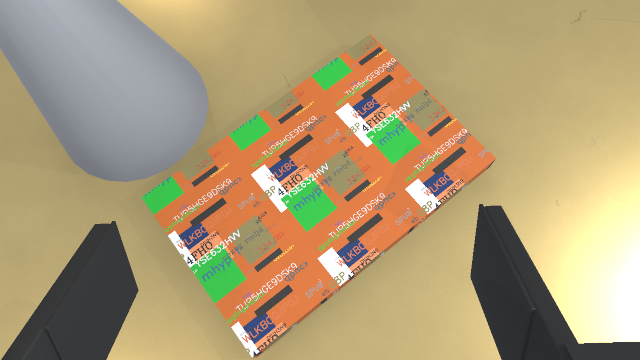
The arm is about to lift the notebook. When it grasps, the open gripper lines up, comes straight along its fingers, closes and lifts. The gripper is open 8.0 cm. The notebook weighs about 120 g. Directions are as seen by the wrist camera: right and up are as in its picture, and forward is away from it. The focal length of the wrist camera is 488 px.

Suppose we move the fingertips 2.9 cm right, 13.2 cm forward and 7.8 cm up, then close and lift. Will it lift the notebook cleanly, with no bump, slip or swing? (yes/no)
no

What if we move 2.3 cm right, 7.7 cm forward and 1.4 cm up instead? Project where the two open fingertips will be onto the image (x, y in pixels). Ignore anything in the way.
[263, 190] and [469, 180]
